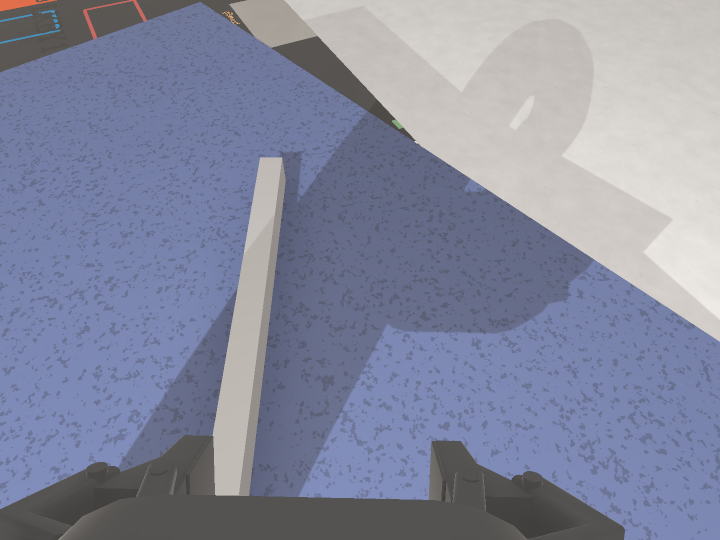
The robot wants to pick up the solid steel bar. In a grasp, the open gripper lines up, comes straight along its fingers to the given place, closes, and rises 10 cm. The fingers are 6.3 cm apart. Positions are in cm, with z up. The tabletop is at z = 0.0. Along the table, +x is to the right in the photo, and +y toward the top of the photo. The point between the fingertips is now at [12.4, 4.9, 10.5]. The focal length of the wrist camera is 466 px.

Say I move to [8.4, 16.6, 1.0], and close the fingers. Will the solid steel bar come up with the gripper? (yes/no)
yes

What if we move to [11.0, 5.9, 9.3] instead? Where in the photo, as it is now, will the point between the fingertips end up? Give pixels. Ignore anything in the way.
[282, 444]

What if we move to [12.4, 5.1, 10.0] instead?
[323, 467]
